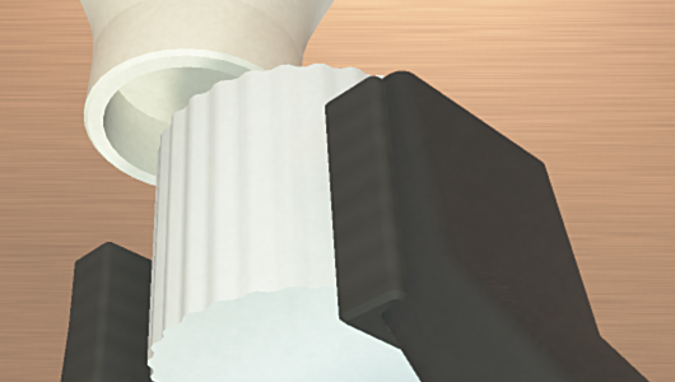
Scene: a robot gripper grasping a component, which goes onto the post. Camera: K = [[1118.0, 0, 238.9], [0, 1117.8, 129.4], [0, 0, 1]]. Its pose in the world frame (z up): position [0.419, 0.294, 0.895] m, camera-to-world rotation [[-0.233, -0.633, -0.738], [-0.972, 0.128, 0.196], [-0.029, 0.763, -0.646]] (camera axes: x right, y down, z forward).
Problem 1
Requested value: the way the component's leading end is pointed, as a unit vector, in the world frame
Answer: [0.06, 0.02, -1.00]
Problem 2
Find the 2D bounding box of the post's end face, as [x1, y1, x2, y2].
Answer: [88, 55, 297, 191]
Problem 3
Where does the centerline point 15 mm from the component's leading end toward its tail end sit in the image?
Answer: (307, 274)
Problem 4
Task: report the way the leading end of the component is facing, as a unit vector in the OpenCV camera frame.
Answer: [-0.01, -0.79, 0.61]
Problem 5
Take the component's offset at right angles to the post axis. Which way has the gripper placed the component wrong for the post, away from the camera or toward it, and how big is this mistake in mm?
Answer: Toward the camera, 2.3 mm.
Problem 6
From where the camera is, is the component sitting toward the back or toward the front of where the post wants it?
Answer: front
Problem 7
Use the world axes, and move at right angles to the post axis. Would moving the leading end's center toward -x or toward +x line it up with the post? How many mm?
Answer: 0.9 mm +x
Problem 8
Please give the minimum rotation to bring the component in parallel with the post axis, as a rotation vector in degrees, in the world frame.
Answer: [-1, 3, 0]
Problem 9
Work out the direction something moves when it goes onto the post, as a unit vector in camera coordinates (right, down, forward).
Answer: [0.03, -0.76, 0.65]
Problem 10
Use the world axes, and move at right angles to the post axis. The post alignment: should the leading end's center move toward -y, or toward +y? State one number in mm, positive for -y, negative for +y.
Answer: -12.8
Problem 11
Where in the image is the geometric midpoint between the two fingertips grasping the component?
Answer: (295, 223)
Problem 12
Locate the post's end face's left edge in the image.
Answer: (88, 125)
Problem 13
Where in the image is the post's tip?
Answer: (192, 128)
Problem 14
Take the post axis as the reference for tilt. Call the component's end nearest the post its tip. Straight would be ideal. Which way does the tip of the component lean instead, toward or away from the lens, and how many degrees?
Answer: Toward the lens, 2.8°
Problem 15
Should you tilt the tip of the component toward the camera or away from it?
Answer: away
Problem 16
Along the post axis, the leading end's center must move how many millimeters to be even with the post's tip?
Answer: 5.7 mm
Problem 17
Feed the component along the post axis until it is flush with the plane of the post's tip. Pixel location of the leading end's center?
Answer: (301, 119)
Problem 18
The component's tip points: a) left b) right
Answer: a
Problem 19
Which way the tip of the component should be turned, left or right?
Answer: It should be turned to the right.
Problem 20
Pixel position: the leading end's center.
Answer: (301, 157)
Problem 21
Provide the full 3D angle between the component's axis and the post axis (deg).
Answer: 3.5
